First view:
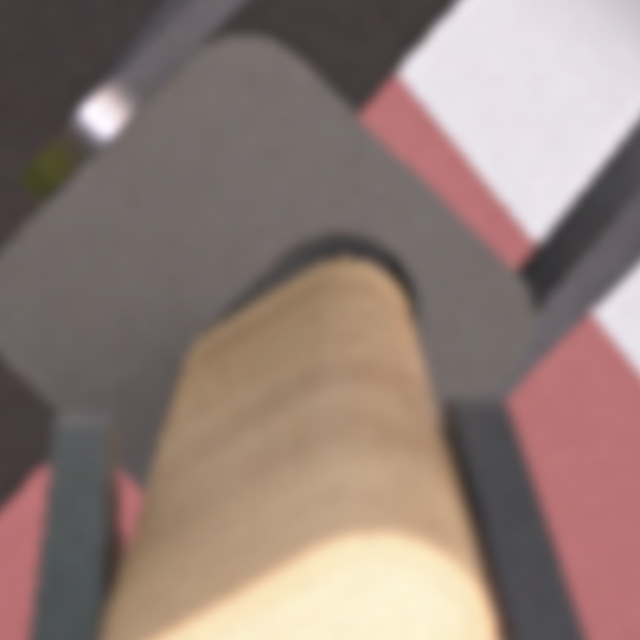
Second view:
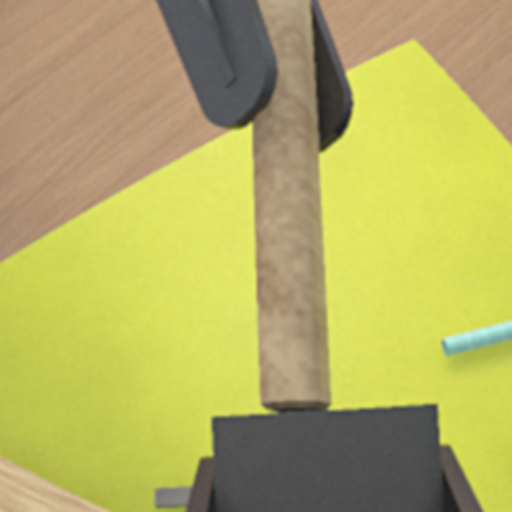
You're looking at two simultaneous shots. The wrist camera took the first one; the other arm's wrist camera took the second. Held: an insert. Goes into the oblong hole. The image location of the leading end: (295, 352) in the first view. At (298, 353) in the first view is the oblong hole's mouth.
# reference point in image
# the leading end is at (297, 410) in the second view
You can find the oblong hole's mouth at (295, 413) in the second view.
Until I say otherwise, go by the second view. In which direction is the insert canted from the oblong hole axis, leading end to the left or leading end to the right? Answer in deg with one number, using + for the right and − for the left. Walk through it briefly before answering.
Leading end at (297, 410)
50 mm back along its center line: (286, 150)
If it were straight, that would be at (282, 147)
The difference has a component of 3.8 px to the right
At about 5.18 px/mm, that's 3.8 / 5.18 = 0.7 mm
Its tail end leans asin(0.7 / 50) = 1° that way, so its leading end points to the left
Answer: -1
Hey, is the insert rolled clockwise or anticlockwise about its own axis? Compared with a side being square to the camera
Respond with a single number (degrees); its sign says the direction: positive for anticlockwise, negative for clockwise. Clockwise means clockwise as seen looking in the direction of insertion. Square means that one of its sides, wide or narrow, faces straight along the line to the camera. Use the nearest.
-13
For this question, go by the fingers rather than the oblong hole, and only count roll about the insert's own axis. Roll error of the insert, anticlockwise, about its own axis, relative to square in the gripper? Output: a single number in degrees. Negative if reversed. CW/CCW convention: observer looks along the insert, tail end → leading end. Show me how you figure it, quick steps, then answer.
Across its leading end, its midline runs from (274, 411) to (320, 409)
Square in the fingers, that would run from (280, 411) to (315, 408)
So it's rolled about 30° anticlockwise
Answer: 30
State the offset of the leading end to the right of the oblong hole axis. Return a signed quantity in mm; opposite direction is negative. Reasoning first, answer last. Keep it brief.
Leading end at (297, 410), oblong hole at (295, 413)
Gap along the axis ≈ 0.5 mm
Pushed straight in, it lands at (297, 413)
Its miss has a component of 1.8 px to the right
Scale that way ≈ 5.55 px/mm
Offset = 1.8 / 5.55 = 0.3 mm
Answer: 0.3
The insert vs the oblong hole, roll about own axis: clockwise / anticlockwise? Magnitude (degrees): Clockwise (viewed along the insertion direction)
clockwise, 14 degrees
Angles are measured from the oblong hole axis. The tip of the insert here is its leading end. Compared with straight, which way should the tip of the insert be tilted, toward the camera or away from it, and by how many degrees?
Away from the camera, 2°
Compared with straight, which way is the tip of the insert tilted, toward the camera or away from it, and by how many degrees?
Toward the camera, 2°
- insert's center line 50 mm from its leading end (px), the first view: (290, 486)
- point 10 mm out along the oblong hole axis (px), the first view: (303, 372)
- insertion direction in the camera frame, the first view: [0.03, -0.02, 1.00]
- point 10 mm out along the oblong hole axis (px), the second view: (292, 358)
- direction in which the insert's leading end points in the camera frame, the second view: [0.04, 0.98, -0.17]
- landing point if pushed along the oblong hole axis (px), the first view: (295, 351)
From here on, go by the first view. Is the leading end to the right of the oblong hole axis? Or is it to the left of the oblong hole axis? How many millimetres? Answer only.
left, 0.3 mm
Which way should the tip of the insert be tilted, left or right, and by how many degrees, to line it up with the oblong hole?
Left, 2 degrees
